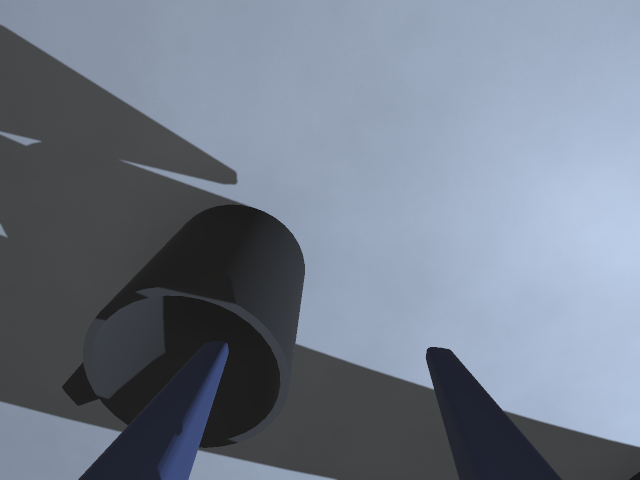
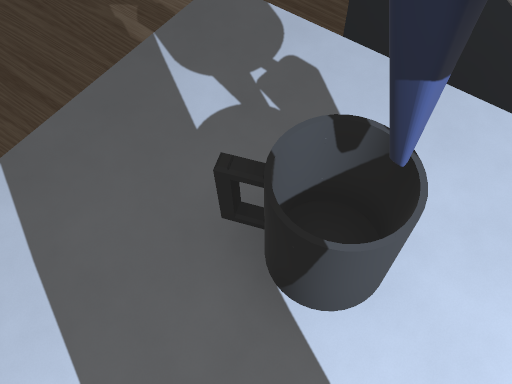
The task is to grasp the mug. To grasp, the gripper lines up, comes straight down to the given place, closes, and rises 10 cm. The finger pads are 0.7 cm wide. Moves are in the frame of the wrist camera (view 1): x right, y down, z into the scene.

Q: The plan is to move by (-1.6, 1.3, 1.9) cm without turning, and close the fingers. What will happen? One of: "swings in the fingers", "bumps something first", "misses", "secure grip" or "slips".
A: secure grip

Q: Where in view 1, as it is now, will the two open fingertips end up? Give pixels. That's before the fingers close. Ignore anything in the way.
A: (197, 367) and (369, 371)

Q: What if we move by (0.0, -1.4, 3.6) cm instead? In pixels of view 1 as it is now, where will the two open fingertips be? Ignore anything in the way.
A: (248, 292) and (402, 296)

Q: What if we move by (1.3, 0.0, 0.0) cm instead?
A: (267, 348) and (465, 353)

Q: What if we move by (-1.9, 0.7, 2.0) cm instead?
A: (190, 351) and (361, 355)
